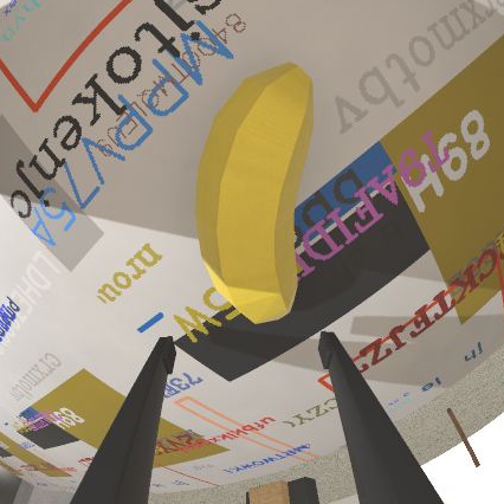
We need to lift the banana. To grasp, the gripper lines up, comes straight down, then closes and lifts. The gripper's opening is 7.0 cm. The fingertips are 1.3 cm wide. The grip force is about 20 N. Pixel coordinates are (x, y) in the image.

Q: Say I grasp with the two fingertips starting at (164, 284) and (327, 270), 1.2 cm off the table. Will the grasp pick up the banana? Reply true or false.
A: true
